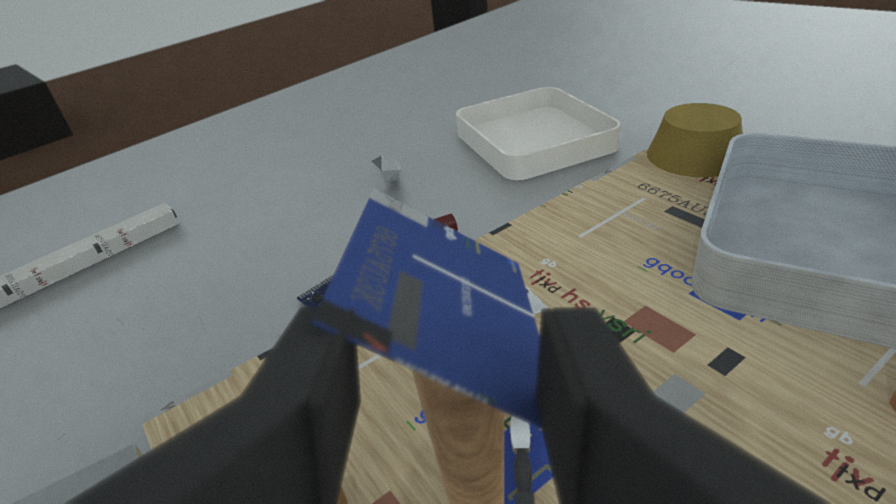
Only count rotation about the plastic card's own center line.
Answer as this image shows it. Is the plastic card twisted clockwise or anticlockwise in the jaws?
Clockwise
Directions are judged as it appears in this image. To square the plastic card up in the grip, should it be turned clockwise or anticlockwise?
Anticlockwise
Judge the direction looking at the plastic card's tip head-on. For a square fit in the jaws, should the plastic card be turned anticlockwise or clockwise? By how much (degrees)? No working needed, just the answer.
Clockwise, 29°
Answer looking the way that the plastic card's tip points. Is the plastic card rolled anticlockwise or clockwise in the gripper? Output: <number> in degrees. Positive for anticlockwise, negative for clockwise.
-29
